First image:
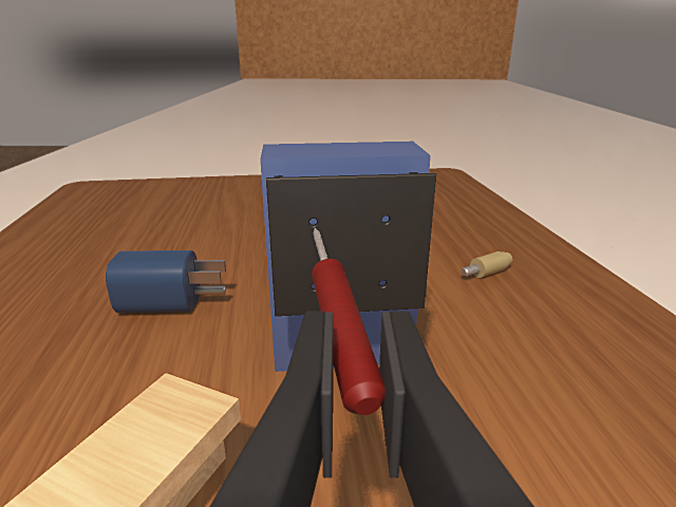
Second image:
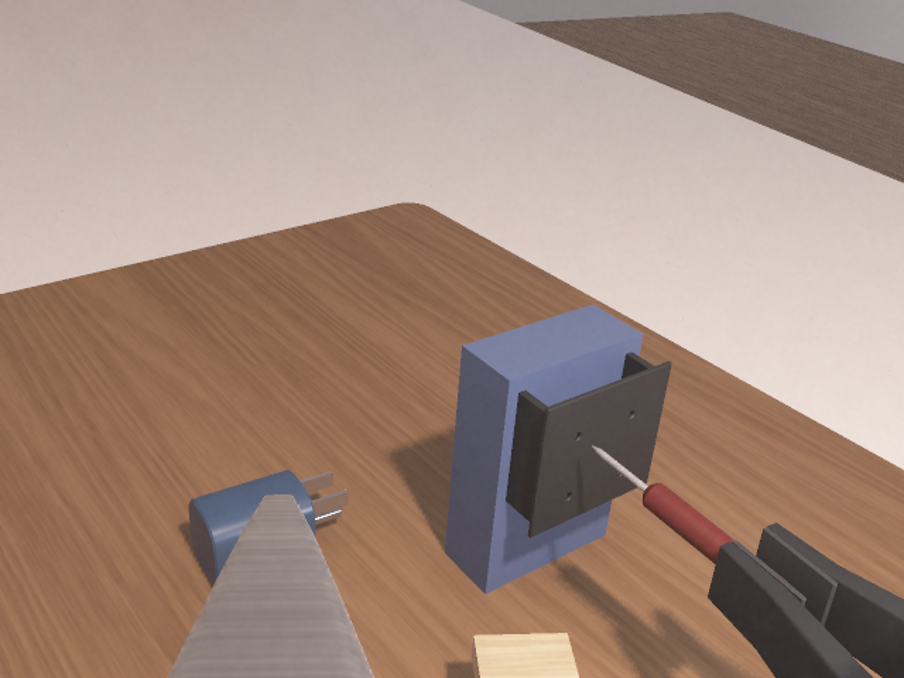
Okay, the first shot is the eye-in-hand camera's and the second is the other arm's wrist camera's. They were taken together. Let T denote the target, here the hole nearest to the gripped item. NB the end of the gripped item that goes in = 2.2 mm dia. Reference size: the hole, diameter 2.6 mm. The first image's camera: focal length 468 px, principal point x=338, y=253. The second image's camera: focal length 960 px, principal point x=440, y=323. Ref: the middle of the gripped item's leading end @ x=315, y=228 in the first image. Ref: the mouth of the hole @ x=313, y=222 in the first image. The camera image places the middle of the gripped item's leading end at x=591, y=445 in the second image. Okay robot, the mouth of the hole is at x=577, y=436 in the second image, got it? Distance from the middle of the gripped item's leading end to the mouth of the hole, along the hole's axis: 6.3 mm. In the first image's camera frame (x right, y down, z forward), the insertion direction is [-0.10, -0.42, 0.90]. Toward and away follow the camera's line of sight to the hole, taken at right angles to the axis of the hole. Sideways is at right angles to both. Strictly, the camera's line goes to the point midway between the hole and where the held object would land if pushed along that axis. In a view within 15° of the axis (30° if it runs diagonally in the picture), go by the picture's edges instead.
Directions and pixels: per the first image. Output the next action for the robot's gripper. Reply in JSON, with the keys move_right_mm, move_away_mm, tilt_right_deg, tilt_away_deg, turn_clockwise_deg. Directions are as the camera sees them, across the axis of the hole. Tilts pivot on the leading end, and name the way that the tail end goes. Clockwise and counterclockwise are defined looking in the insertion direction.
{"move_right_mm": -0.2, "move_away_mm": 0.4, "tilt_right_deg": -4, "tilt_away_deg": -7, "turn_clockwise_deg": 0}
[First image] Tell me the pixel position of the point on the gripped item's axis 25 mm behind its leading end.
x=327, y=271
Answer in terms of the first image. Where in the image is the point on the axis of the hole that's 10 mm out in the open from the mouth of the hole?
x=315, y=234
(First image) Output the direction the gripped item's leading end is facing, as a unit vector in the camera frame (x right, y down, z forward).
[-0.18, -0.52, 0.84]
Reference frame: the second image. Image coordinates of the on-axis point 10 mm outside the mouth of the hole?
x=599, y=453
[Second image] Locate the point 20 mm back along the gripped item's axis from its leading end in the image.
x=639, y=483
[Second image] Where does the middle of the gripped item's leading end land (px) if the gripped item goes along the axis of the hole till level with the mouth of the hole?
x=578, y=435
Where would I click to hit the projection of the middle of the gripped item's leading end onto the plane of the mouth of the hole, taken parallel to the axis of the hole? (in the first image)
x=313, y=221
